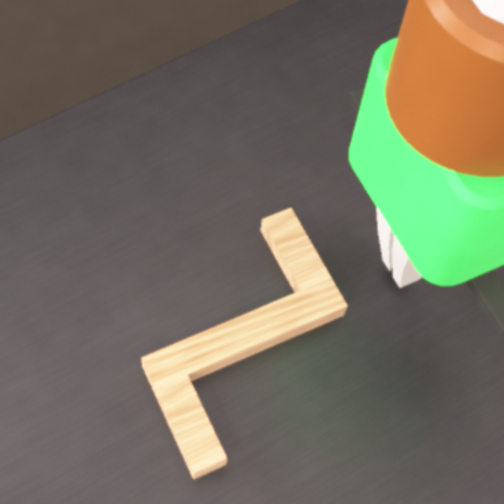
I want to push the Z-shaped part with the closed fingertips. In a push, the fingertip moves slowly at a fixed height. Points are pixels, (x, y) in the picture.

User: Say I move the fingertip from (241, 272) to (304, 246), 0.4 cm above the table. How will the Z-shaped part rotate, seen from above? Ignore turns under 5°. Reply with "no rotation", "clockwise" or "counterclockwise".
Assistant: clockwise
